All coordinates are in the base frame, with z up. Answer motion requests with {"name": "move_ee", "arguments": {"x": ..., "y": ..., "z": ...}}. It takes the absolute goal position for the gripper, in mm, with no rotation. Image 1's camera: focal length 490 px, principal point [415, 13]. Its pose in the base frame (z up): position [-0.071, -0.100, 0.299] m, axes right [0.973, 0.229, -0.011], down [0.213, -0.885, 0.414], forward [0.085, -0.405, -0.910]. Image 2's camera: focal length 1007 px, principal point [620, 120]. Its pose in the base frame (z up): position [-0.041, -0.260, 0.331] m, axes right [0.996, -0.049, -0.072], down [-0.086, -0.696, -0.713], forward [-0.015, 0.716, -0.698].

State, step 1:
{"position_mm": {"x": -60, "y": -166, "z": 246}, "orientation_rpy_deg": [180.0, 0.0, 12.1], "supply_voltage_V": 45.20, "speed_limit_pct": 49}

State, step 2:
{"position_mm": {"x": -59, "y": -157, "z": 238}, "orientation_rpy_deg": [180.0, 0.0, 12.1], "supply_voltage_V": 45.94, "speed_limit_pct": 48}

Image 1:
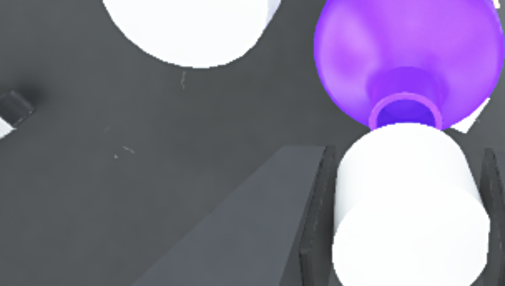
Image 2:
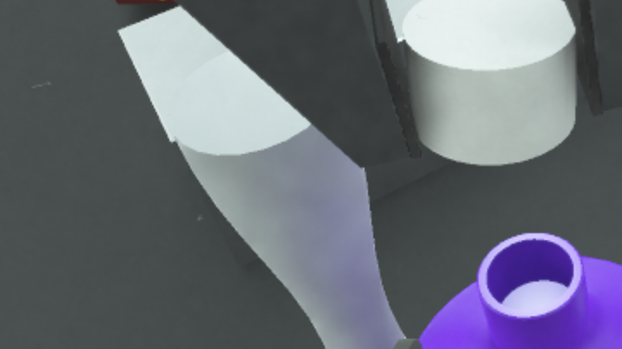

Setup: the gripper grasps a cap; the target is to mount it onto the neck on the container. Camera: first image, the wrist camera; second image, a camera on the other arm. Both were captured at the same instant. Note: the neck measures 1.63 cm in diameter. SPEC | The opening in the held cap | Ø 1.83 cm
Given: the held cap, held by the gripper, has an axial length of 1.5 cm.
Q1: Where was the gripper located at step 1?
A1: {"x": -60, "y": -166, "z": 246}
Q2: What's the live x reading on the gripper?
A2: -59 mm
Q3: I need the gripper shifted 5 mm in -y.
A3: {"name": "move_ee", "arguments": {"x": -59, "y": -162, "z": 238}}
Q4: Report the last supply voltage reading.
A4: 45.94 V
